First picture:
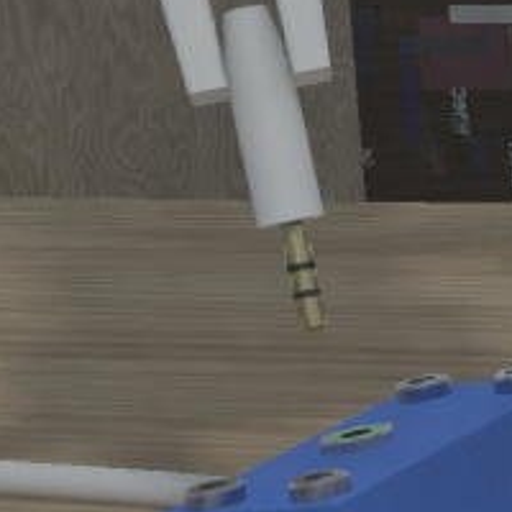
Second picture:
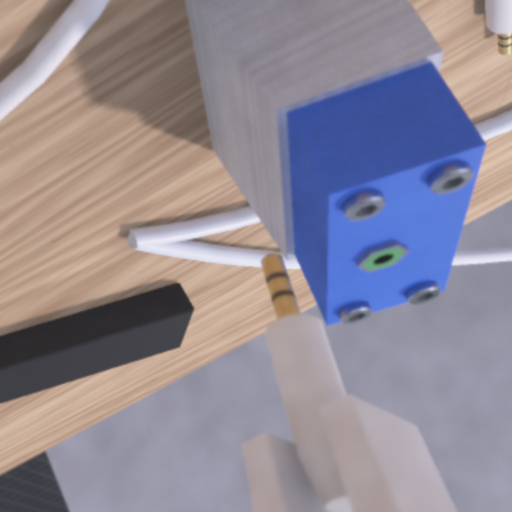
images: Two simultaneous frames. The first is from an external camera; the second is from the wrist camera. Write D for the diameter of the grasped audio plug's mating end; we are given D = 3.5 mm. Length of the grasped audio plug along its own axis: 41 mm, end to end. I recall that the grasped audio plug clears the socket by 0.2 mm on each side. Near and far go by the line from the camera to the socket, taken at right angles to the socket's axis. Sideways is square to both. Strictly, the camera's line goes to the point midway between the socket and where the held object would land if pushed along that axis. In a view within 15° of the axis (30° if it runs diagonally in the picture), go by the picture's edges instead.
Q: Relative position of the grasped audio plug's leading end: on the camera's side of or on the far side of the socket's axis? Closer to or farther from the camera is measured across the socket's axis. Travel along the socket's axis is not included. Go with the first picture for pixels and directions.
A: far side

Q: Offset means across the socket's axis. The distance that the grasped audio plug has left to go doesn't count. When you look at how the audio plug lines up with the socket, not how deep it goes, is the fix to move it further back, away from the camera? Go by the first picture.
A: No

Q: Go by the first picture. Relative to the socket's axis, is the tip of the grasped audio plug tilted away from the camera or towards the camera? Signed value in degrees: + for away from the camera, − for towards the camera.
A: -12
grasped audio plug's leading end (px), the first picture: [315, 331]
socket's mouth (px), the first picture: [356, 433]
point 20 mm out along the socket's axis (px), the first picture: [319, 268]
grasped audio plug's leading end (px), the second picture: [270, 257]
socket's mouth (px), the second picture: [383, 259]
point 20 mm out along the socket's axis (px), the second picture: [432, 353]
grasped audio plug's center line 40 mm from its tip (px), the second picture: [344, 494]
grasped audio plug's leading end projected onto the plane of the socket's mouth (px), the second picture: [255, 222]
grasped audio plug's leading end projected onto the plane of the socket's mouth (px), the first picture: [327, 384]
